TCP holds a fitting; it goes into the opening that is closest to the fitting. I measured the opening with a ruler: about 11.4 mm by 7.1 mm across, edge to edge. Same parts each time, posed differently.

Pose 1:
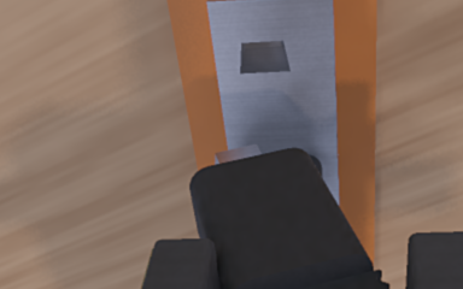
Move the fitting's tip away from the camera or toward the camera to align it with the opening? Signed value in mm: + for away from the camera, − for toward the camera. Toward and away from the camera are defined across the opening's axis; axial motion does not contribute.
-10.7

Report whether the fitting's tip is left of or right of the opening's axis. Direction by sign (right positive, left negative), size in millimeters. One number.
-1.9

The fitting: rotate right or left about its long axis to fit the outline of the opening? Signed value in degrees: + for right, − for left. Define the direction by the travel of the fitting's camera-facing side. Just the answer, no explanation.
0
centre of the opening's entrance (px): [263, 57]
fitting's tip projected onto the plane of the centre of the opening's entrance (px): [248, 99]

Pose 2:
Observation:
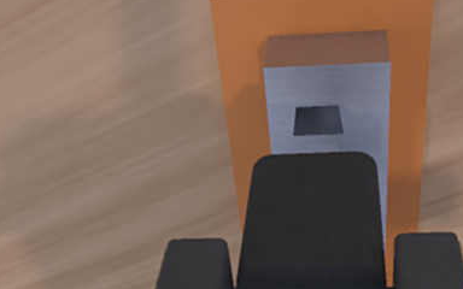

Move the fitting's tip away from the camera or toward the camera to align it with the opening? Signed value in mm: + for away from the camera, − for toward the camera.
0.0

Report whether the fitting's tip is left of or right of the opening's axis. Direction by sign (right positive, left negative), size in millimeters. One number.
0.0

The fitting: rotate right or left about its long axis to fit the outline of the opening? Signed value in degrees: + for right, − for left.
0
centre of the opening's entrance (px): [317, 120]
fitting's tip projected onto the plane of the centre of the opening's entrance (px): [317, 120]

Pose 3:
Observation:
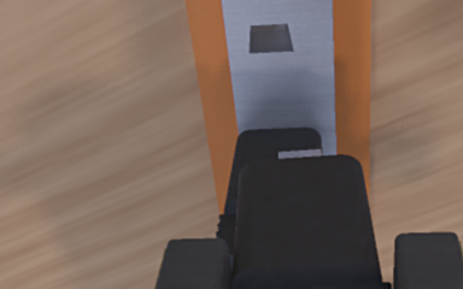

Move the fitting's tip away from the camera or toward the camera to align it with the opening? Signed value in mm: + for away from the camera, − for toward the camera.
-5.5

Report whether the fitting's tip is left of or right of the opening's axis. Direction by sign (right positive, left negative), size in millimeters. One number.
9.6

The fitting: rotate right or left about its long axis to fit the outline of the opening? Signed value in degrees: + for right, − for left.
0
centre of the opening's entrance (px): [270, 38]
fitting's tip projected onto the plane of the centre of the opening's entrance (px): [306, 63]

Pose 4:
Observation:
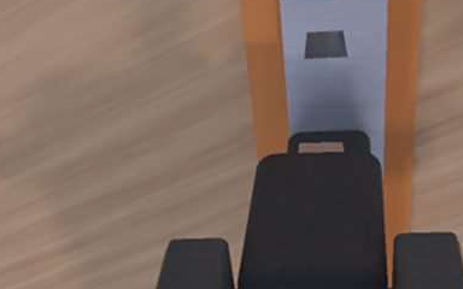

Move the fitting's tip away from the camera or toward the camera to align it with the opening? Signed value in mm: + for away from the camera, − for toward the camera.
-0.3

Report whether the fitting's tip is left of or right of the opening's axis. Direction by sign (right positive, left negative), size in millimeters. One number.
0.0

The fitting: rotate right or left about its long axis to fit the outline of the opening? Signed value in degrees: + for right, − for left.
0
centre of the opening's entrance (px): [325, 44]
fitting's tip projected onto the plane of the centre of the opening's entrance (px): [325, 45]

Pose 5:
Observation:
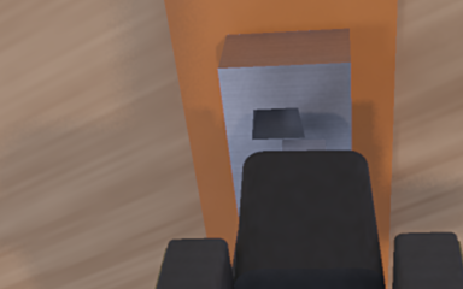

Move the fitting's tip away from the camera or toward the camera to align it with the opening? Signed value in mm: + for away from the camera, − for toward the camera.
-2.0

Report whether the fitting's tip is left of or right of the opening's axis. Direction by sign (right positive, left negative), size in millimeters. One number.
6.0

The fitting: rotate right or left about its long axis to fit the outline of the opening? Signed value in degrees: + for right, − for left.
-4
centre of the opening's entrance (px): [277, 123]
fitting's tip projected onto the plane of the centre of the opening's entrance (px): [304, 134]

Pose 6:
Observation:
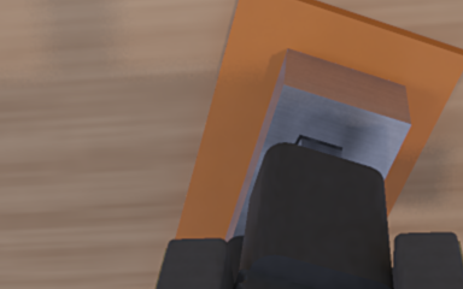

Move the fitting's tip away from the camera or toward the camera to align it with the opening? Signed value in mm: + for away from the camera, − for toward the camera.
-0.2

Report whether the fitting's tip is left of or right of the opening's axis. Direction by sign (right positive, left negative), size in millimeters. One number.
0.2

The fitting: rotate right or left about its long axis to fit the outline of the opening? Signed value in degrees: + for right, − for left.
0
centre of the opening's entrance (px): [315, 155]
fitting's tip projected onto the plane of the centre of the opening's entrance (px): [316, 156]

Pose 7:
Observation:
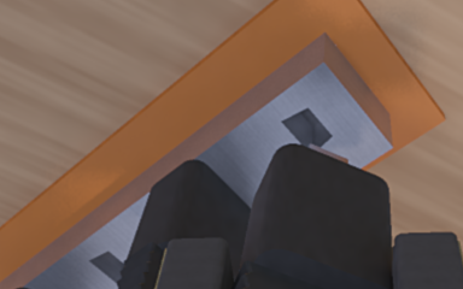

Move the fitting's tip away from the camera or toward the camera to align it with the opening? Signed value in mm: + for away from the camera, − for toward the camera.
3.7

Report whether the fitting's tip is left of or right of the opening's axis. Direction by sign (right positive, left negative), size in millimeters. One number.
3.5

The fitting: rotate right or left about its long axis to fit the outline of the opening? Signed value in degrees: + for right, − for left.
28
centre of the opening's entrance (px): [308, 130]
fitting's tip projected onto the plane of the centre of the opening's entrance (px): [324, 116]

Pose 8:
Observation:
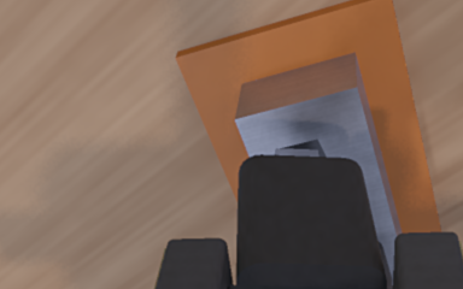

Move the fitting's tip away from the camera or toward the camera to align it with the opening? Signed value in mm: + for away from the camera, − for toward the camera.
3.8

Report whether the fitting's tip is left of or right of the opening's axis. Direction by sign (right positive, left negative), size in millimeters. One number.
-1.2

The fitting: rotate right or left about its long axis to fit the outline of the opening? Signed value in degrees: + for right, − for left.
-21
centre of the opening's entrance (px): [301, 157]
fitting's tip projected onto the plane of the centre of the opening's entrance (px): [296, 142]
